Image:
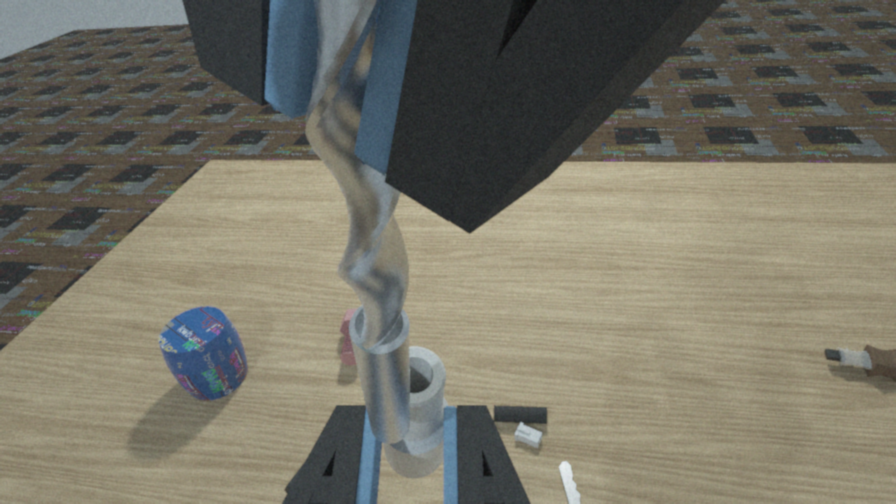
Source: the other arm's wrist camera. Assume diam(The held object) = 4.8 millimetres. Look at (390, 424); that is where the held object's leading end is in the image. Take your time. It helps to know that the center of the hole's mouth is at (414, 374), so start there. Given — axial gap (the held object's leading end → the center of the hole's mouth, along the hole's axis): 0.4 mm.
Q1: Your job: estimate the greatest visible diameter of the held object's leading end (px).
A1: 32
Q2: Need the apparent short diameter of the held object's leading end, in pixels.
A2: 31
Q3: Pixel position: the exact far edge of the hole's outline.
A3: (412, 356)
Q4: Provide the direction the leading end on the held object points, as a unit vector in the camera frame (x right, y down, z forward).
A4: [-0.05, 0.56, 0.83]
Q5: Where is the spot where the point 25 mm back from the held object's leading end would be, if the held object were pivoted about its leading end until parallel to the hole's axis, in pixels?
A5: (377, 335)
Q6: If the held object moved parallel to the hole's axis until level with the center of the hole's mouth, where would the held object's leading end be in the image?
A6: (390, 425)
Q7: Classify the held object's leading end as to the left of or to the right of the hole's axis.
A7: Left
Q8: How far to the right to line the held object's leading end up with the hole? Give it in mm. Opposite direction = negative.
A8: 3.4
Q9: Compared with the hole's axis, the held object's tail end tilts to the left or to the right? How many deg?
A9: 1° right
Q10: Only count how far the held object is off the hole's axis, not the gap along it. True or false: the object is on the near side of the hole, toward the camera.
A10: True
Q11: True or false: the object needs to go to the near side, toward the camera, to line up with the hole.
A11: False
